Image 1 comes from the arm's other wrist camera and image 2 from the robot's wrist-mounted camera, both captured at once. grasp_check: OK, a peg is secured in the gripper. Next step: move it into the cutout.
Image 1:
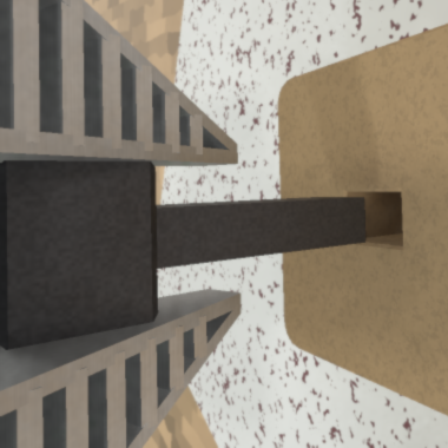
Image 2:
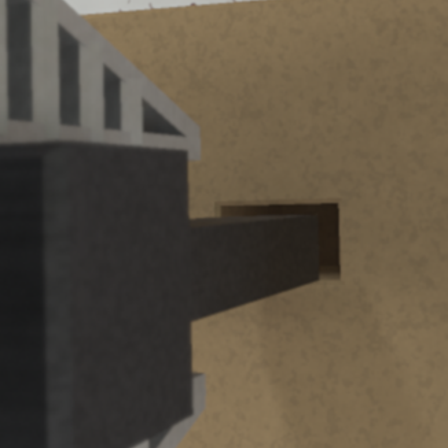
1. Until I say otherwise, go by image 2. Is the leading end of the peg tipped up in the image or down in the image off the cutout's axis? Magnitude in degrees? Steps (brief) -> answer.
Leading end at (264, 248)
30 mm back along its center line: (128, 272)
If it were straight, that would be at (131, 270)
The difference has a component of 1.8 px down in the image
At about 11.2 px/mm, that's 1.8 / 11.2 = 0.2 mm
Its tail end leans asin(0.2 / 30) = 0° that way
Answer: 0 degrees

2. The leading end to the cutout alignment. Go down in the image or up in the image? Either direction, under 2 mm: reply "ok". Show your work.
Leading end at (264, 248), cutout at (277, 242)
Gap along the axis ≈ 6.2 mm
Pushed straight in, it lands at (283, 244)
Its miss has a component of 3.3 px down in the image
Scale that way ≈ 7.59 px/mm
Offset = 3.3 / 7.59 = 0.4 mm
Answer: ok

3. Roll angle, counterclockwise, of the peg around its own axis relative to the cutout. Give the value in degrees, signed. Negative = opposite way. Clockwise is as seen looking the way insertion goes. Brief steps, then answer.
Across its leading end, its midline runs from (263, 221) to (265, 275)
Matched to the cutout, that would run from (263, 221) to (265, 275)
So it's rolled about 0°
Answer: 0

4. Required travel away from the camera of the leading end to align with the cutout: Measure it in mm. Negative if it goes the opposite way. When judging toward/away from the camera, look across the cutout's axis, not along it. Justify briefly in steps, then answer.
Image 2: leading end at (264, 248), cutout at (277, 242)
Image 1: leading end at (342, 218), cutout at (371, 217)
Let g be the gap along the axis, d the offset away from image 2's camera, and s the offset downward in image 2
s ≈ 0.4 mm
In image 2 it looks 1.7 mm out along the axis: 0.38 g + 0.92 d = 1.7
In image 1 it looks 5.3 mm out along the axis: 0.77 g - 0.63 d + 0.03 s = 5.3
Solving: g = 6.3 mm, d = -0.7 mm
Answer: +0.7

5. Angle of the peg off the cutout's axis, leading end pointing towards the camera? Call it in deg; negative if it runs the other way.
+1

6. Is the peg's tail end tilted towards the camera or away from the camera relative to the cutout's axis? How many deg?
Away, 1 degree

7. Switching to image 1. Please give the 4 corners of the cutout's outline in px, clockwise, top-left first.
(344, 191), (399, 191), (401, 246), (346, 240)

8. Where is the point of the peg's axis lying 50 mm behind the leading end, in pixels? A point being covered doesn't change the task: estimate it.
(23, 244)

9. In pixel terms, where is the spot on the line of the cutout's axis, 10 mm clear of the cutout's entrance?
(328, 221)

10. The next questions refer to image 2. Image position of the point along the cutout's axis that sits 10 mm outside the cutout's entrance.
(246, 247)

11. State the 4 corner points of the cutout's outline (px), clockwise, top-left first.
(218, 205), (337, 202), (339, 280), (219, 280)

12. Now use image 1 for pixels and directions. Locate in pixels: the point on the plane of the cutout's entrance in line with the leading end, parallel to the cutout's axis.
(368, 215)
